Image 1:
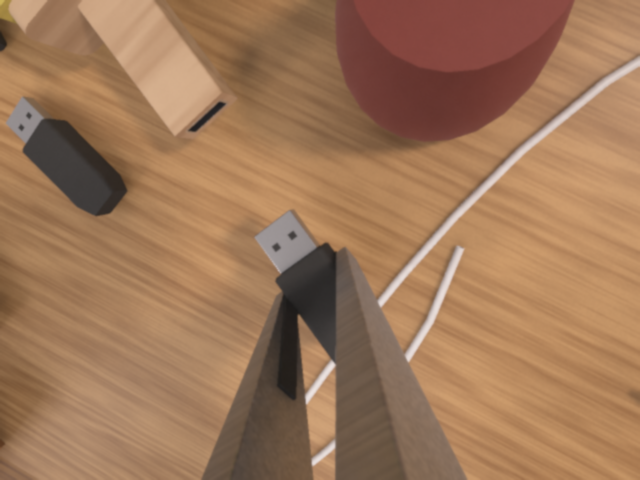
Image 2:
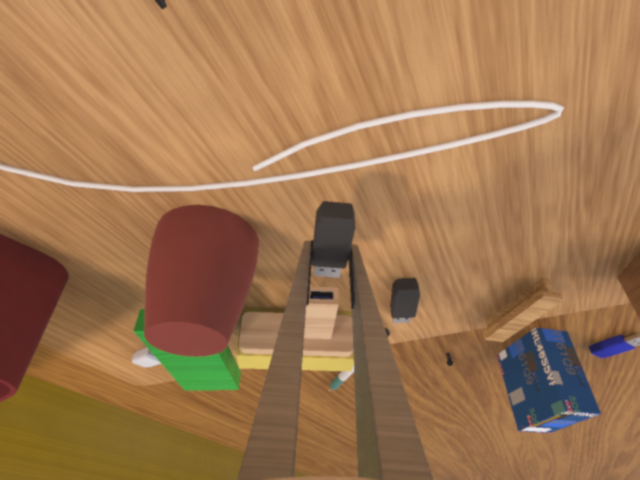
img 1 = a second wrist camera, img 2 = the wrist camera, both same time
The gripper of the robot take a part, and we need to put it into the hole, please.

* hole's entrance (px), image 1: (207, 117)
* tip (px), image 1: (273, 222)
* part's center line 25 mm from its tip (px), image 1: (330, 300)
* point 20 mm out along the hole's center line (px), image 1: (250, 175)
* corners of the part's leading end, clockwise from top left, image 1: (253, 236), (289, 209), (293, 208), (259, 234)
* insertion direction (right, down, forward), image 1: [-0.60, -0.80, -0.04]
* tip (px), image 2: (326, 272)
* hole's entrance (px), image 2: (321, 295)
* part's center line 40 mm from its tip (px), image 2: (335, 217)
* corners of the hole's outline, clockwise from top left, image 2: (310, 290), (333, 291), (333, 299), (310, 298)
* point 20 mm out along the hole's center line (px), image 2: (324, 274)
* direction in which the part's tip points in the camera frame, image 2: [-0.07, 0.59, 0.80]
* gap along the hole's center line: 34.8 mm
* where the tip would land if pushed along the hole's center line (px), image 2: (321, 309)
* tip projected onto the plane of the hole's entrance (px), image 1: (192, 113)
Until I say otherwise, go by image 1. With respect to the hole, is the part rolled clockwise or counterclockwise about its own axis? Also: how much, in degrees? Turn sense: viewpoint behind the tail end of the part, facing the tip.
clockwise, 3 degrees
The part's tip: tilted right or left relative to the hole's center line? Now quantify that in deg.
right, 1 degree
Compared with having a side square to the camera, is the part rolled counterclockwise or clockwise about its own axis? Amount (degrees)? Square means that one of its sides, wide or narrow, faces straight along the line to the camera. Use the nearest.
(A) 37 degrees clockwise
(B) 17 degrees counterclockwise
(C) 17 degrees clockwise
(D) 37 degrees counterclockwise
B
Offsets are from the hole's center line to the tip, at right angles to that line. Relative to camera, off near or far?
Near
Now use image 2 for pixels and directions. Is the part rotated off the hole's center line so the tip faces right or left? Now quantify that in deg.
0 degrees
